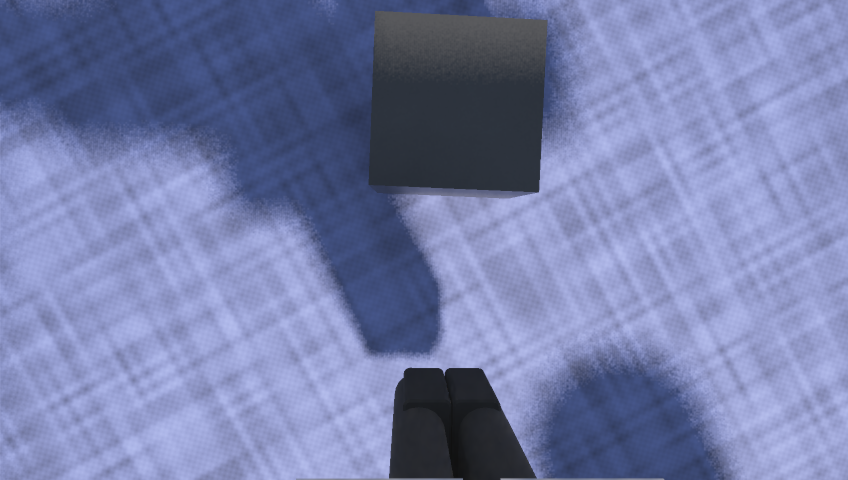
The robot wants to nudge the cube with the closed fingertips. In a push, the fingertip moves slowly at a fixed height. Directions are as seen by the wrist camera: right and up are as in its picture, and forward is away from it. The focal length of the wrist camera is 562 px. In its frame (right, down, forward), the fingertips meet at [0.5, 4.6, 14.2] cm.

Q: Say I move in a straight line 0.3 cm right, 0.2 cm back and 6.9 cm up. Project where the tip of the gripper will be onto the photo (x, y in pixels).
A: [454, 146]

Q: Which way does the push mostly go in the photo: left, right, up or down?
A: up

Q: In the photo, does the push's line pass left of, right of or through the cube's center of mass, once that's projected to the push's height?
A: Through it

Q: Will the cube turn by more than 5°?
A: No.
